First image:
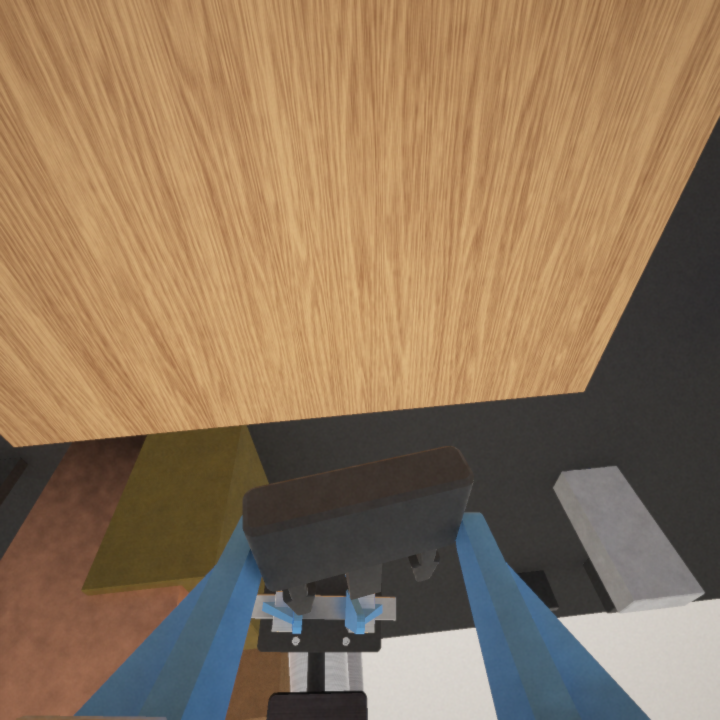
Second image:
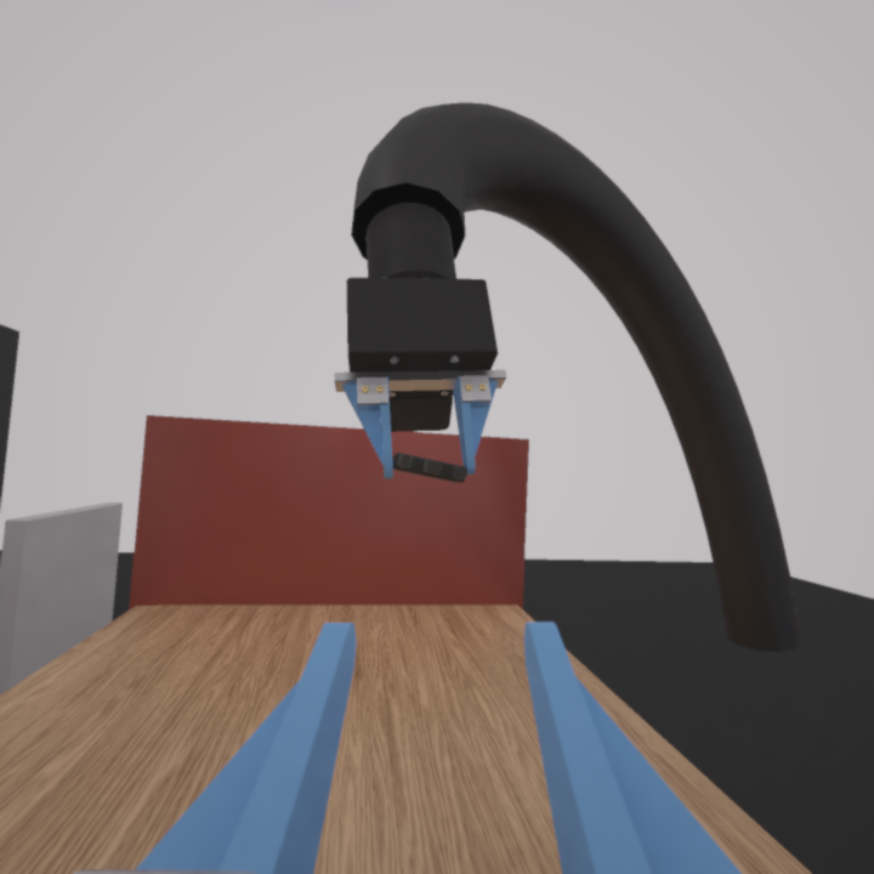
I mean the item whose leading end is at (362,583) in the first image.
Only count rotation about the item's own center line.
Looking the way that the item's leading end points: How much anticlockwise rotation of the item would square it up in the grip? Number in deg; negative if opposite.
-15
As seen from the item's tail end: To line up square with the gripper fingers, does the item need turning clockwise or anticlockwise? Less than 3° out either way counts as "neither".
Clockwise
